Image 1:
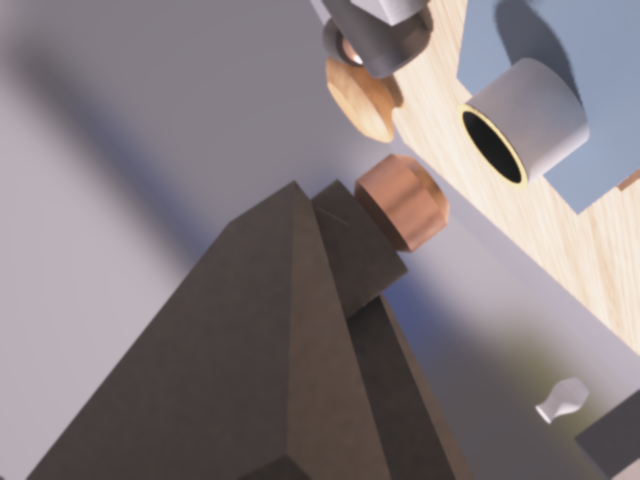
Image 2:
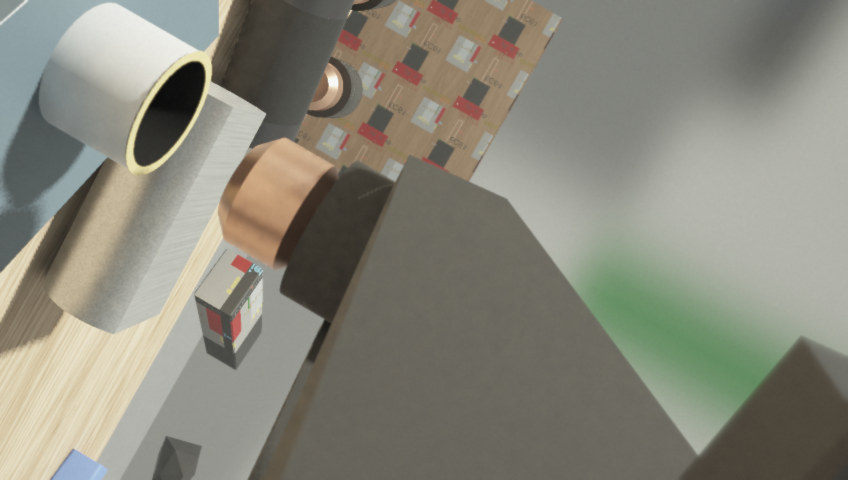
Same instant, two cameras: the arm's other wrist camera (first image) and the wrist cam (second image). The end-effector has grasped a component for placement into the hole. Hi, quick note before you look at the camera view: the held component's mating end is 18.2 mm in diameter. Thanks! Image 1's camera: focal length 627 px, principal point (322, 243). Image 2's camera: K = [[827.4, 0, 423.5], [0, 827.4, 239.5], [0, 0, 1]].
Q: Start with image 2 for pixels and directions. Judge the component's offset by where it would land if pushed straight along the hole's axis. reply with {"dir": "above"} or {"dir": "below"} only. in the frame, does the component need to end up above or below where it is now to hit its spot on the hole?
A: {"dir": "above"}
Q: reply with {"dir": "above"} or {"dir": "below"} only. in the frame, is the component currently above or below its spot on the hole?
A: {"dir": "below"}
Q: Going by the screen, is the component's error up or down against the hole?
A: The error is down on the screen.
